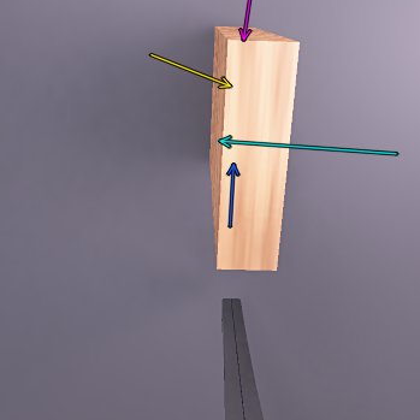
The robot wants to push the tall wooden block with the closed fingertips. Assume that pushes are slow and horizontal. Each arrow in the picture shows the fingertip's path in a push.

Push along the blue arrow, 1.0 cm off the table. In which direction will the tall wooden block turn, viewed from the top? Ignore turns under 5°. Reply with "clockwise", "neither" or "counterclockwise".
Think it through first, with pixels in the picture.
The push goes from [230, 226] to [233, 164].
In the picture, it goes mostly up.
The center of mass is at [239, 122]. Projected to the push's height, it's at [233, 104].
The push's line passes through the center of mass.
Pushing up, through the center of mass, slides it with almost no turn.
Answer: neither
